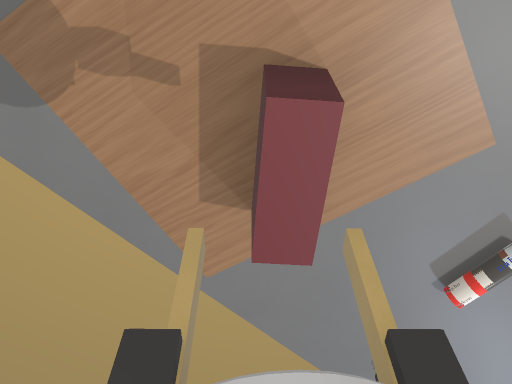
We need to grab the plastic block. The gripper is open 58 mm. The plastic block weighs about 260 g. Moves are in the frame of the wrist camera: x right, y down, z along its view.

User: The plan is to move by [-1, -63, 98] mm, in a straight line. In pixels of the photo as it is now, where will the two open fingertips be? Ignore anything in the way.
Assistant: [221, 125] and [310, 125]

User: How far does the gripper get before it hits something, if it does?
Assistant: About 75 mm

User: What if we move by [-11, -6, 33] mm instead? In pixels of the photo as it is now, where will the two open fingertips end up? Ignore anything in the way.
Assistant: [191, 218] and [308, 219]

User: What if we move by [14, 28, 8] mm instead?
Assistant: [239, 300] and [372, 301]
